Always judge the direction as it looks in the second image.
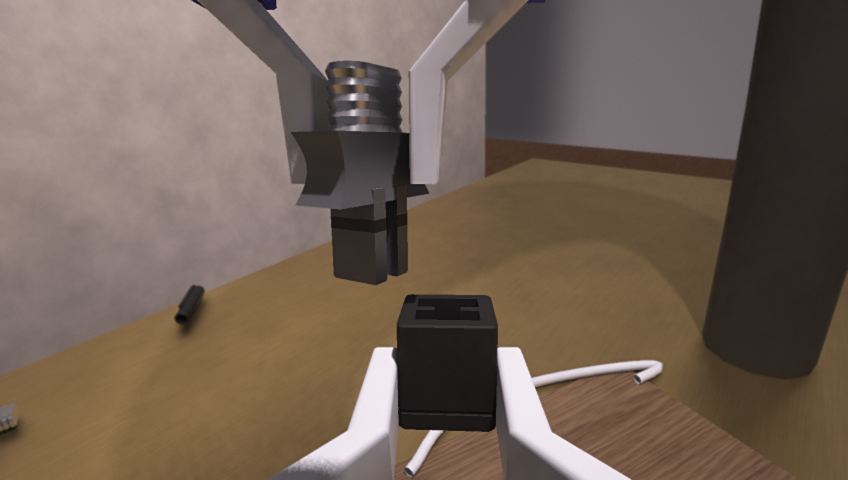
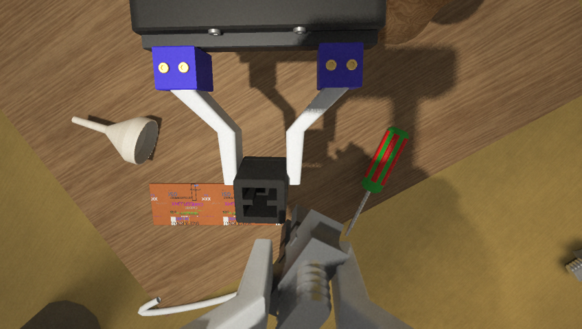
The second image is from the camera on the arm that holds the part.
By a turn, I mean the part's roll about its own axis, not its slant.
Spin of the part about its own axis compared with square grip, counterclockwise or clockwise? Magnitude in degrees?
Clockwise, 28 degrees
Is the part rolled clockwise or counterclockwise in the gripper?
Clockwise
